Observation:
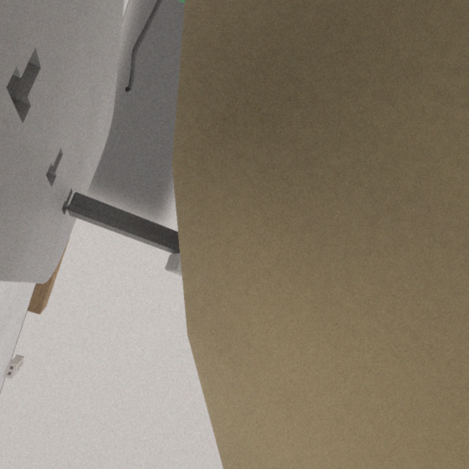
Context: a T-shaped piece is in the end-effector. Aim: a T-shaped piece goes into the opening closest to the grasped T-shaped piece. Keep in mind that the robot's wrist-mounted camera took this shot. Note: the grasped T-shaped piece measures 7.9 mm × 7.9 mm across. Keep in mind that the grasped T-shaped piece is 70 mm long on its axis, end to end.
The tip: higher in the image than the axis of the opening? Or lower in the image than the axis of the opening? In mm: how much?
0.0 mm
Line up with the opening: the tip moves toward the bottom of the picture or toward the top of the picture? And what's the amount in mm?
0.0 mm
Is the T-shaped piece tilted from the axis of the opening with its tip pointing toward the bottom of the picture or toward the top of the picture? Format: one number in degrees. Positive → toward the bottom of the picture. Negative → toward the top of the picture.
0
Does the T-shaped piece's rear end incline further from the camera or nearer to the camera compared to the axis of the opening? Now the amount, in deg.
0°
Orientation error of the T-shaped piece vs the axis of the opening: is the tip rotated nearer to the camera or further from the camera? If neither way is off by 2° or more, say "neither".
neither
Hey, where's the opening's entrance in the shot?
x=67, y=201
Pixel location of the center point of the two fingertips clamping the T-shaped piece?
x=195, y=252
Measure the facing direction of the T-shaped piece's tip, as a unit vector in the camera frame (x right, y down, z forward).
[-0.92, -0.34, -0.20]
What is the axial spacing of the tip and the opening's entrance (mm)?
1.3
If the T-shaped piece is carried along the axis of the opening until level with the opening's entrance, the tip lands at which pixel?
x=67, y=201
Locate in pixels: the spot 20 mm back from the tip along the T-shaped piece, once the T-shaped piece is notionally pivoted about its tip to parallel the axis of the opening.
x=123, y=222
